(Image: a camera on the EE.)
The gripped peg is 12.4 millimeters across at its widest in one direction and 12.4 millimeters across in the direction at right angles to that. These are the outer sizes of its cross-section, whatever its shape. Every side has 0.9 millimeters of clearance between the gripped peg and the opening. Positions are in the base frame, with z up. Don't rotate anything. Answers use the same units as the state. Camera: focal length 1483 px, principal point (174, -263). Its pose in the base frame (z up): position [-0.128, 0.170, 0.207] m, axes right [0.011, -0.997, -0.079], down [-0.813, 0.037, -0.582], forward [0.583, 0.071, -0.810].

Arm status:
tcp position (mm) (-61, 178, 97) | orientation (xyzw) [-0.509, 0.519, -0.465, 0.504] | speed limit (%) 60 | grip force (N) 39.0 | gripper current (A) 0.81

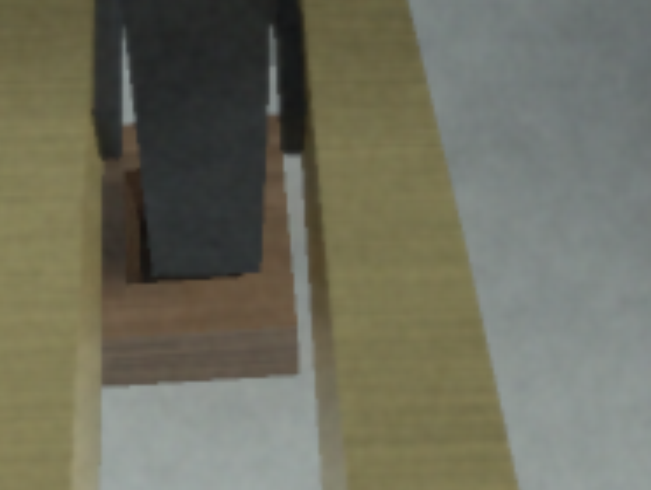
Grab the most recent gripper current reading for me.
0.81 A
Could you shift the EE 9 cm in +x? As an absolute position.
(29, 178, 97)
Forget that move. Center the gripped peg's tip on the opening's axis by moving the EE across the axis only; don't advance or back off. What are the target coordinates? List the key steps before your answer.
Now at (-61, 178, 97)
Move by (3, 3, 0)
x: -61 + 3 = -58
y: 178 + 3 = 181
z: 97 + 0 = 97
Answer: (-58, 181, 97)
